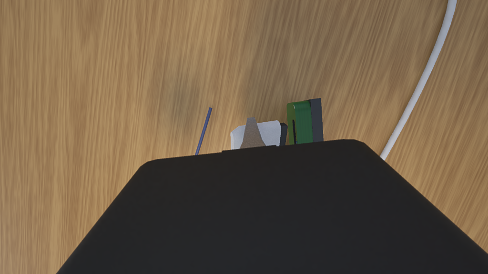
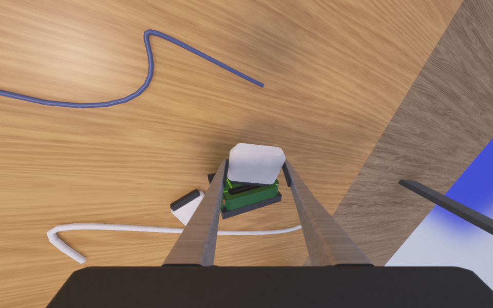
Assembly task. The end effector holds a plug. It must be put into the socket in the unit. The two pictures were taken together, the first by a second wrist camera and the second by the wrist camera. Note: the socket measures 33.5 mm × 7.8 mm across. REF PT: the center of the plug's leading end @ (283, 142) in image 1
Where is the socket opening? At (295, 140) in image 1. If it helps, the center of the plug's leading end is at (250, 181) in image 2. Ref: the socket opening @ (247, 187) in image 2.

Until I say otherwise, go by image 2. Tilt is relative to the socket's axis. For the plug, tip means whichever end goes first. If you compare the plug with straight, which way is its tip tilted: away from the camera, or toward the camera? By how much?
Away from the camera, 20.9 degrees

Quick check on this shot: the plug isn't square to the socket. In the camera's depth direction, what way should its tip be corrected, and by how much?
Toward the camera, 20.9°

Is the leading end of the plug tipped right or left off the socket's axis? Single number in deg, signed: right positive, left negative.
-8.4

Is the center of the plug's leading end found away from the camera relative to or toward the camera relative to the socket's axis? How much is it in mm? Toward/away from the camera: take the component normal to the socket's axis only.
toward, 5.0 mm

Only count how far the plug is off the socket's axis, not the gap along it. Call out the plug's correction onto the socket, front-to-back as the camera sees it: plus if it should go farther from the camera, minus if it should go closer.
+5.0 mm

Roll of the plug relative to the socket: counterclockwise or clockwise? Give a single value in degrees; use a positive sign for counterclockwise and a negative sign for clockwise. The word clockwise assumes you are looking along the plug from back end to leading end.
-22.0

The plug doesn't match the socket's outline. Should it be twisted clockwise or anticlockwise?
anticlockwise

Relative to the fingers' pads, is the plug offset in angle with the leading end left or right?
left

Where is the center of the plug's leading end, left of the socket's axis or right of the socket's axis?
right

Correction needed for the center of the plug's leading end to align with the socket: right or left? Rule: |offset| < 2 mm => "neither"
left
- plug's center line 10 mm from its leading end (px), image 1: (271, 144)
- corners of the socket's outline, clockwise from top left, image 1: (292, 120), (294, 120), (297, 161), (295, 159)
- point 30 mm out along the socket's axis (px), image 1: (258, 144)
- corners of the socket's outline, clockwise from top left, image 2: (227, 189), (261, 180), (265, 185), (230, 195)
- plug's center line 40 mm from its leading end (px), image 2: (259, 151)
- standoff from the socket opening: 10.4 mm
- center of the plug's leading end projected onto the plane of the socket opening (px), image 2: (250, 191)
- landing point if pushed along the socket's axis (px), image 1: (296, 141)

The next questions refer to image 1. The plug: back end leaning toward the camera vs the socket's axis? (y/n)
yes

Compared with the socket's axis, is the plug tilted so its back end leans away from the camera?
no
